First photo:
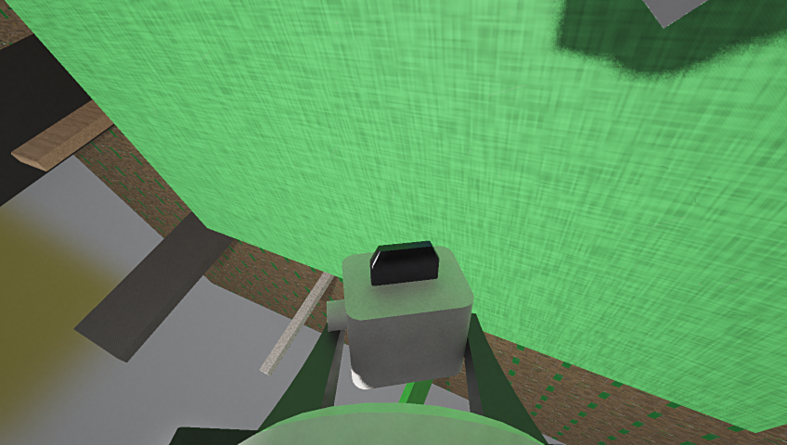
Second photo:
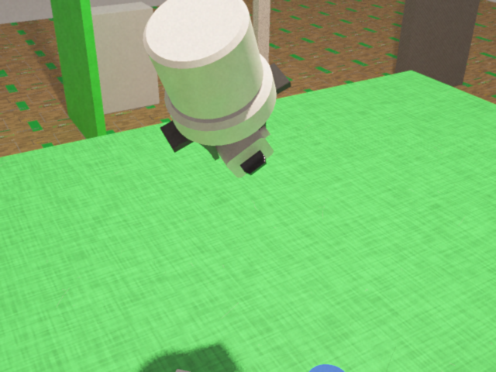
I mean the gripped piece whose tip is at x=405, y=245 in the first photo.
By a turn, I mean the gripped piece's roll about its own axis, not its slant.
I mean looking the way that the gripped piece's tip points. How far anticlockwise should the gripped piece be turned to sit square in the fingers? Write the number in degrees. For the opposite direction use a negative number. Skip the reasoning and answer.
12.2
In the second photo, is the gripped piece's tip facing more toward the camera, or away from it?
Toward
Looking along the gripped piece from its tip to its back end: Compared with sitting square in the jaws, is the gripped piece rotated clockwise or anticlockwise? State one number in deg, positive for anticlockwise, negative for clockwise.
12.2
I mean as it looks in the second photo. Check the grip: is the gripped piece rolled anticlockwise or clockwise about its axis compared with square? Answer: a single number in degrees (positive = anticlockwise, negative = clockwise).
12.2
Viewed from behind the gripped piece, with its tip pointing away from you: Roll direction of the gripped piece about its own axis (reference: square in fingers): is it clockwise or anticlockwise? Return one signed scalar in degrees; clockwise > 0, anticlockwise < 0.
12.2
